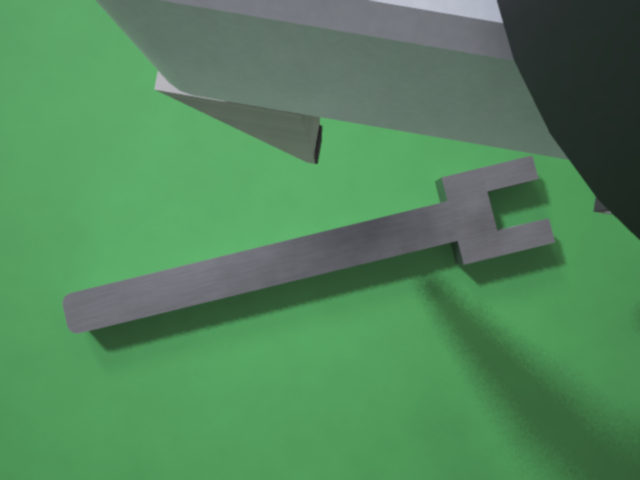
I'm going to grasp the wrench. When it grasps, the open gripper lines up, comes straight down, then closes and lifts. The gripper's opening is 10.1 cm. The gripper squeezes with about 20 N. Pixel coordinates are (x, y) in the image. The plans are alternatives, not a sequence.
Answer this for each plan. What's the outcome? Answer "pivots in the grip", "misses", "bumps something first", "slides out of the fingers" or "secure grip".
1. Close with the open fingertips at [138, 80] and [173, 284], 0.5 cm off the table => bumps something first
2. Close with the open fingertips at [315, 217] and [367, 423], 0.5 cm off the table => secure grip
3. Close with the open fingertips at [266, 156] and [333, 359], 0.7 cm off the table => secure grip
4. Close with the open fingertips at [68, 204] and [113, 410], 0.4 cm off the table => pivots in the grip
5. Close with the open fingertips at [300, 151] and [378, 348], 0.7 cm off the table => secure grip
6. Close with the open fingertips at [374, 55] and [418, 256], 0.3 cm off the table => pivots in the grip
